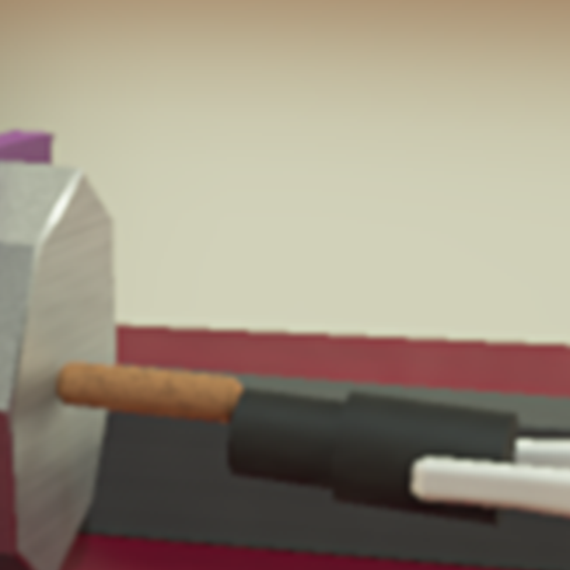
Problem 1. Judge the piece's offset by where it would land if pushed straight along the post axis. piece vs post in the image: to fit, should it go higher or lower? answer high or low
high
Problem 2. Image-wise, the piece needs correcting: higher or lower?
Higher
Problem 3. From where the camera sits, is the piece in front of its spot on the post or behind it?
in front
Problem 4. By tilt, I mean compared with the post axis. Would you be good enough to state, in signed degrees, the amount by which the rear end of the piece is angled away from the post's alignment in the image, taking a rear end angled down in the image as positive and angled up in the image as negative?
+1.9°
